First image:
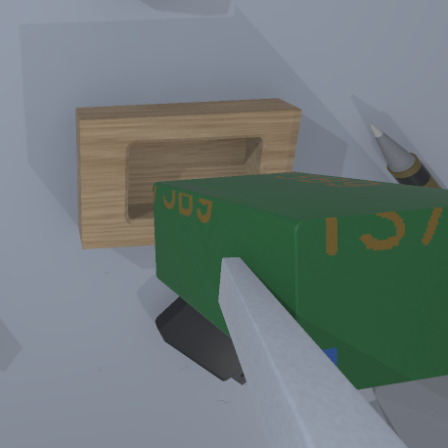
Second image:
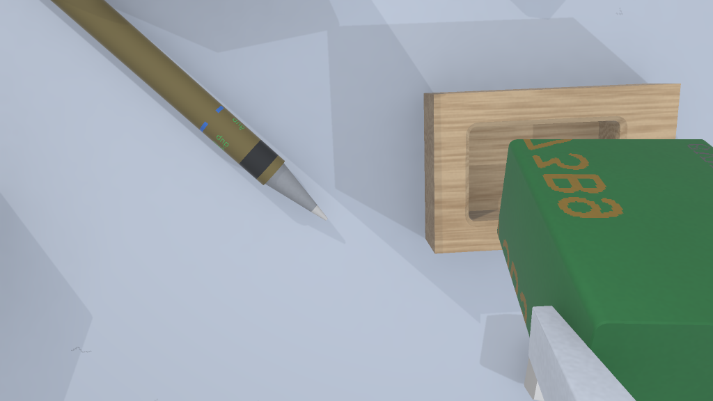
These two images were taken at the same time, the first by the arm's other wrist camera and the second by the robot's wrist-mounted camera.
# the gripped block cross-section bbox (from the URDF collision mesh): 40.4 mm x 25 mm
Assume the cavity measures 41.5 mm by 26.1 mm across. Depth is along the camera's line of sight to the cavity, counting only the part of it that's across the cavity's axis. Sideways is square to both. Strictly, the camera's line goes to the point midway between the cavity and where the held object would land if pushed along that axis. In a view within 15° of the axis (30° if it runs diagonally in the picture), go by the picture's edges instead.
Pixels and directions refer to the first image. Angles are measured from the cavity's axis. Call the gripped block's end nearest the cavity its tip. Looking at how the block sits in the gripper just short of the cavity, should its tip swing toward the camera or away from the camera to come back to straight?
Its tip should swing 10° toward the camera.

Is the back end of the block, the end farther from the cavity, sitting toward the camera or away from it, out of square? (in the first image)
Toward the camera

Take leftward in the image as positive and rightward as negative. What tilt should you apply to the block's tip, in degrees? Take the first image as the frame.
-16°
